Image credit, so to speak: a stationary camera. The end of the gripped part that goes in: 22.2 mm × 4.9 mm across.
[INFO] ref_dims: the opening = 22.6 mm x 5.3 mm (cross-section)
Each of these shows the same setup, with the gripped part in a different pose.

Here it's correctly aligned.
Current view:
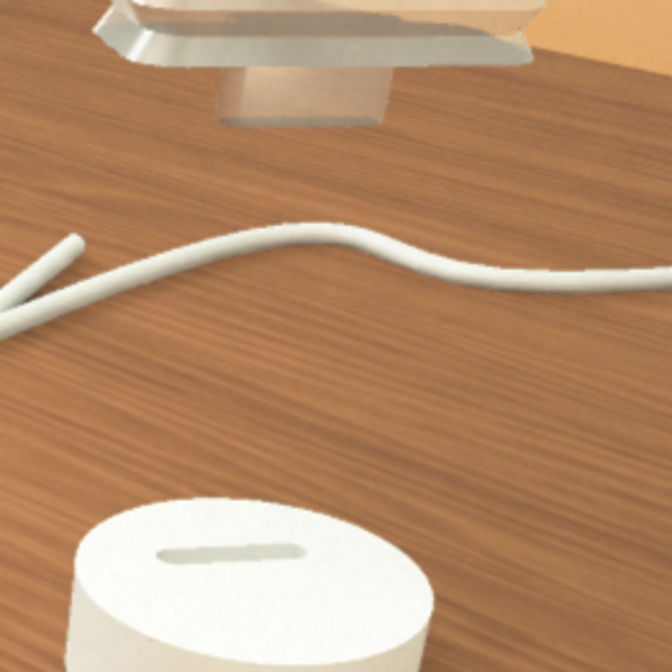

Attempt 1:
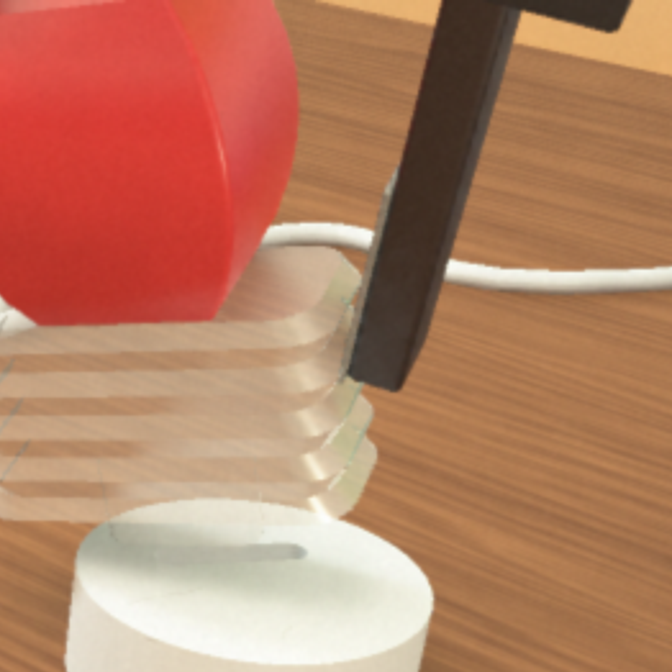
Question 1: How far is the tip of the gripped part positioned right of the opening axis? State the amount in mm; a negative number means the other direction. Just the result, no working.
-6.6
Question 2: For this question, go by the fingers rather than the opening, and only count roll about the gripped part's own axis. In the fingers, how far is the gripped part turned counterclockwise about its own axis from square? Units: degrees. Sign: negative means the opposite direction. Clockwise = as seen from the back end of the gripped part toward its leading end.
3
